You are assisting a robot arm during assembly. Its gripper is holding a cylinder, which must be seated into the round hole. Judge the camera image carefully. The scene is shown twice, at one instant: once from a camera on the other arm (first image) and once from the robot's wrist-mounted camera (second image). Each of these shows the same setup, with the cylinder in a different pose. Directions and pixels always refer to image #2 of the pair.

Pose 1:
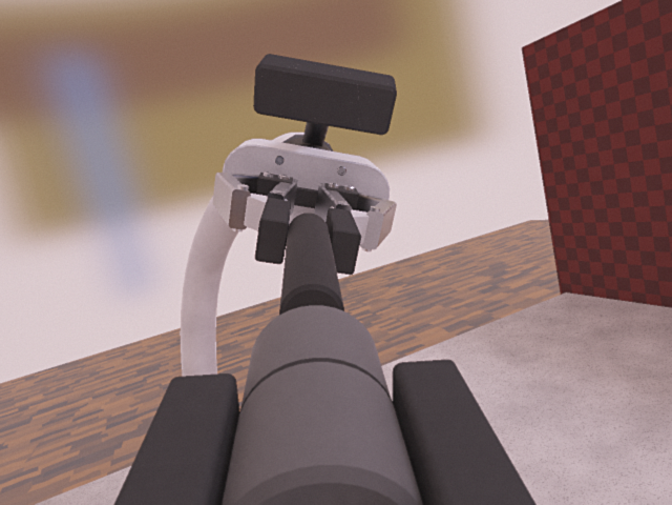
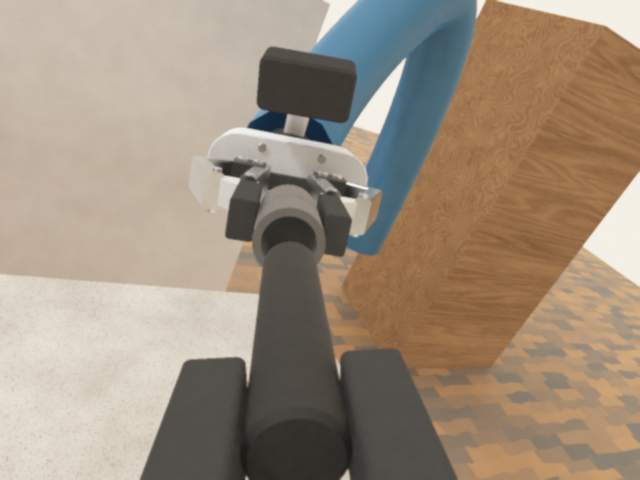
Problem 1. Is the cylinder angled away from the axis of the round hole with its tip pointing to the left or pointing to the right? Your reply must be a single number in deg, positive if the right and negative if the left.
0
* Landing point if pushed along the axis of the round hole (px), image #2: (289, 243)
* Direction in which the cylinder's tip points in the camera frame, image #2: [-0.08, -0.30, 0.95]

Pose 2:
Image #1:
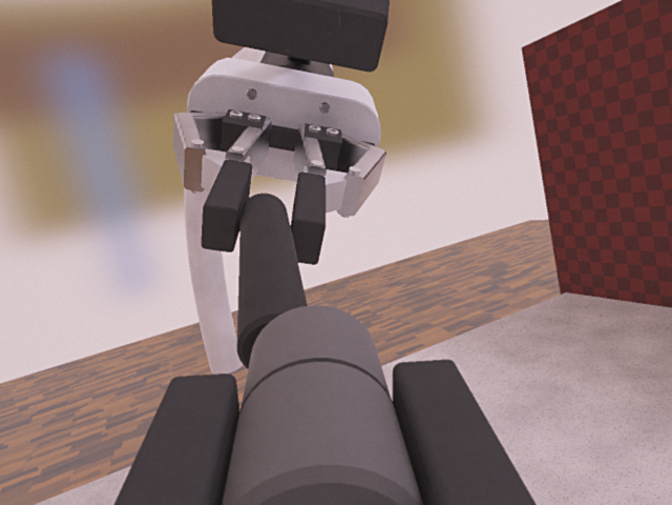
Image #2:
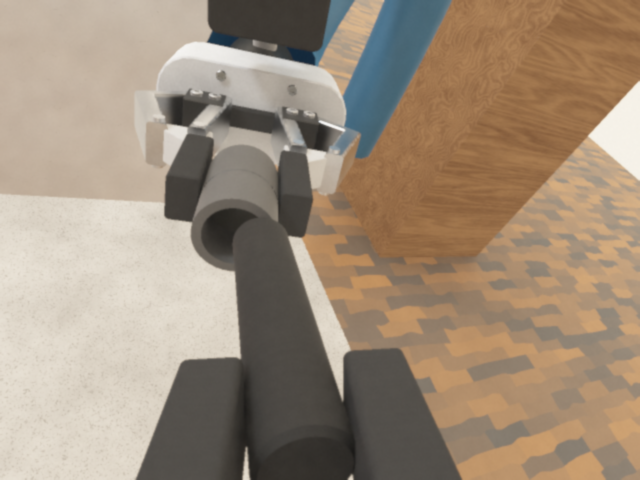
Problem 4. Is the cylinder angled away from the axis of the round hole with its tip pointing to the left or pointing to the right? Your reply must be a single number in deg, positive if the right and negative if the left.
-6
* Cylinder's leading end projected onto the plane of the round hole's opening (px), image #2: (261, 235)
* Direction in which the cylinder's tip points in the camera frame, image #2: [-0.20, -0.43, 0.88]

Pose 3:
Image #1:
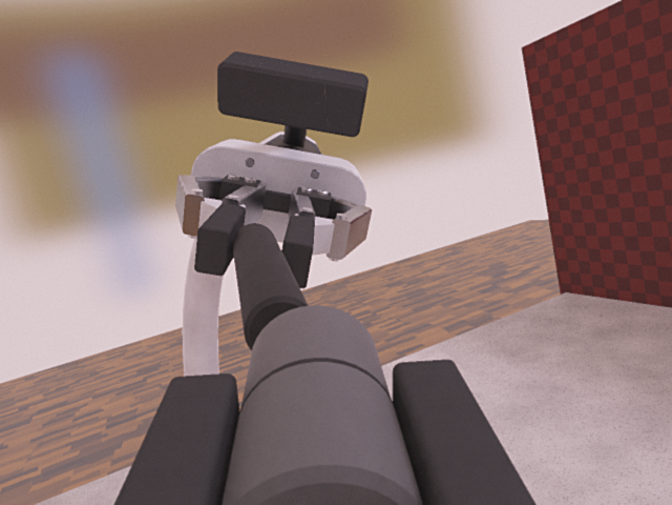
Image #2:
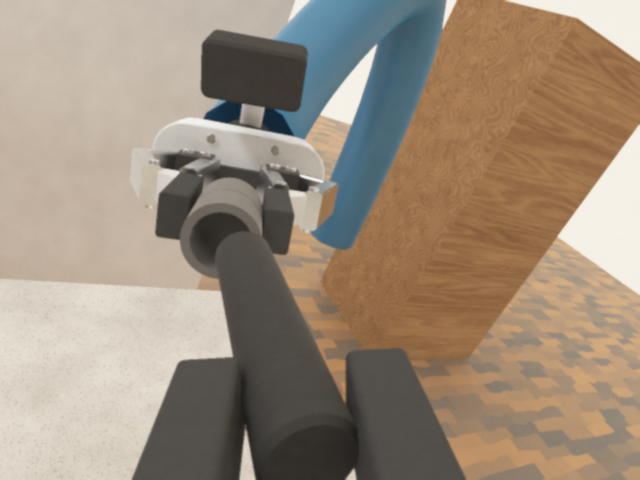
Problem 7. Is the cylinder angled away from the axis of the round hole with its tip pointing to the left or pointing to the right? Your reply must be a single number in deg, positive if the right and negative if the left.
-10
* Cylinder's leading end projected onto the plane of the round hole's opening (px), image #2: (244, 242)
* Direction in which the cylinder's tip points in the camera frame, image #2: [-0.28, -0.36, 0.89]

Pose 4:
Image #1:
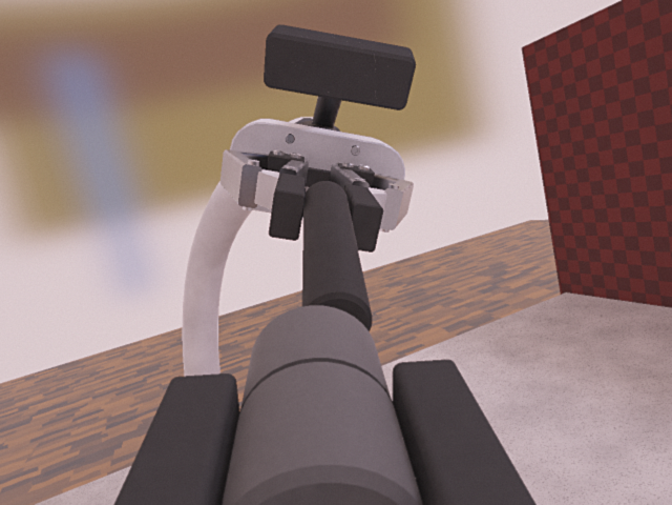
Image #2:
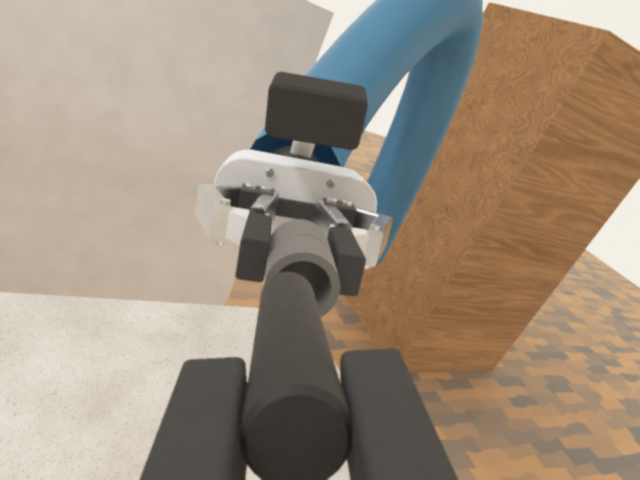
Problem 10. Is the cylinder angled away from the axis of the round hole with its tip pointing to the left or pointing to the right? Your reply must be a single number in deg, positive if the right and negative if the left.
-1
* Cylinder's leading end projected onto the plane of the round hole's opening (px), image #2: (286, 280)
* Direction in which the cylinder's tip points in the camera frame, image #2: [-0.09, -0.14, 0.99]

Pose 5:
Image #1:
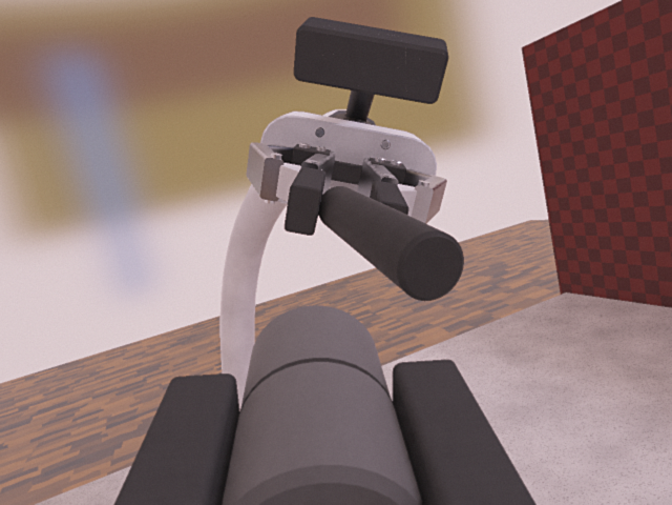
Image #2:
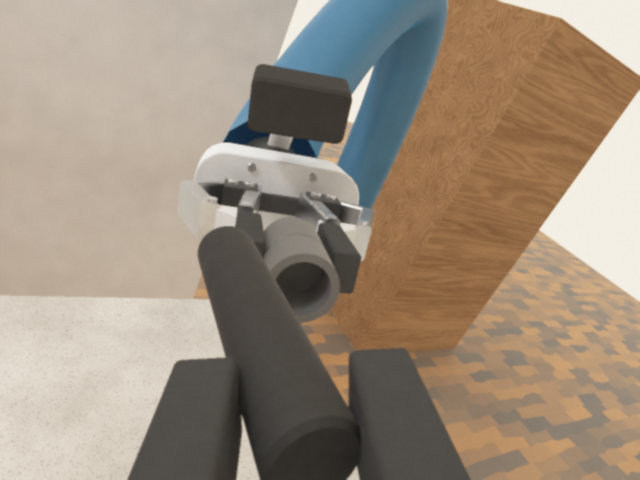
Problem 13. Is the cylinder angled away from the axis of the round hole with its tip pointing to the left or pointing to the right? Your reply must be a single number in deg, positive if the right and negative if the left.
-11
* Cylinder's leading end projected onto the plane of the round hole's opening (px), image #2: (226, 237)
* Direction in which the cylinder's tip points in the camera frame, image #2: [-0.35, -0.39, 0.85]
